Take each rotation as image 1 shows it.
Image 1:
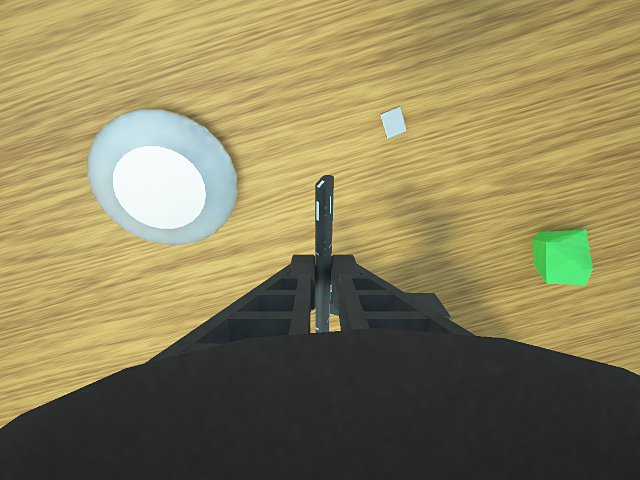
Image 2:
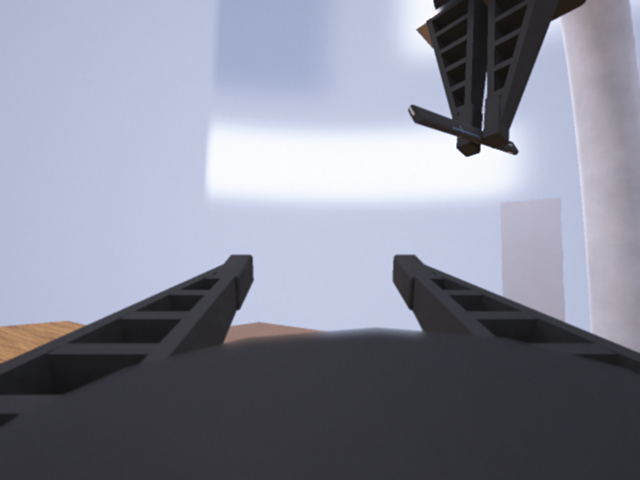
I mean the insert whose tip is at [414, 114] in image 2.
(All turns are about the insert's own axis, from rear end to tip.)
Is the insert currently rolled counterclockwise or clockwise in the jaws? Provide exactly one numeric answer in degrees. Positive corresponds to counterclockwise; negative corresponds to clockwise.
-22
